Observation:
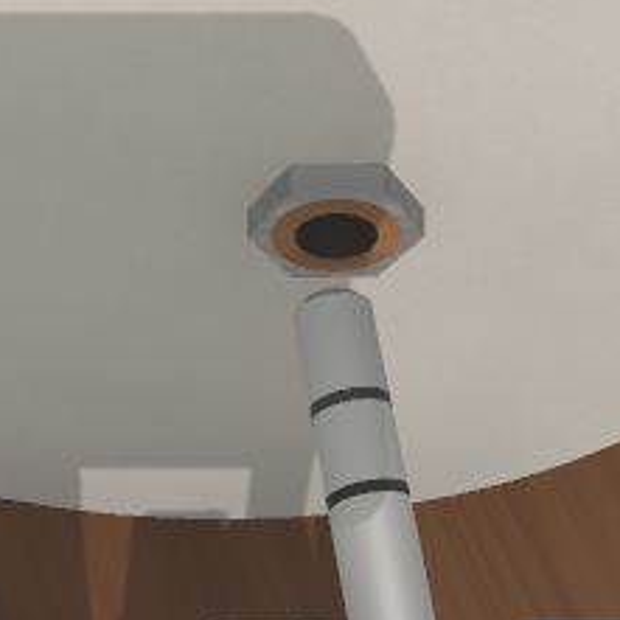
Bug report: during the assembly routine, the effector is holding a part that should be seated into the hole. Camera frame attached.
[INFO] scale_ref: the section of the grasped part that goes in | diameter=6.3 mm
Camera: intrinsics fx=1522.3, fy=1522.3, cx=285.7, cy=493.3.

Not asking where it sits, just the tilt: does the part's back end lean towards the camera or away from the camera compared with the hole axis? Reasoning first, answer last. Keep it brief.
If it were straight, the part would be seen about 60° from end-on
It's seen about 64° from end-on
Its back end leans 64 - 60 = 4° away from the camera, so its tip points towards the camera
So: away
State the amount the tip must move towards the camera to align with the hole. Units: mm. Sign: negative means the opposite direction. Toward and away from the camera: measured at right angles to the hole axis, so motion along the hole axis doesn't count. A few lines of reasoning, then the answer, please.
Tip at (330, 300), hole at (336, 236)
Gap along the axis ≈ 3.7 mm
Pushed straight in, it lands at (329, 260)
Its miss has a component of 24.2 px away from the camera
Scale that way ≈ 6.81 px/mm
Offset = 24.2 / 6.81 = 3.6 mm
So: 3.6
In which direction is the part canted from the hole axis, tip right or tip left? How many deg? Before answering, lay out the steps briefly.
Tip at (330, 300)
20 mm back along its center line: (375, 537)
If it were straight, that would be at (335, 534)
The difference has a component of 40.5 px right
At about 13.38 px/mm, that's 40.5 / 13.38 = 3.0 mm
Its back end leans asin(3.0 / 20) = 9° that way, so its tip points left
So: 9 degrees left
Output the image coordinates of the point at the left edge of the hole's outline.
(293, 237)
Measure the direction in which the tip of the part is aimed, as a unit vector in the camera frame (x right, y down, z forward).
[-0.16, -0.93, 0.32]
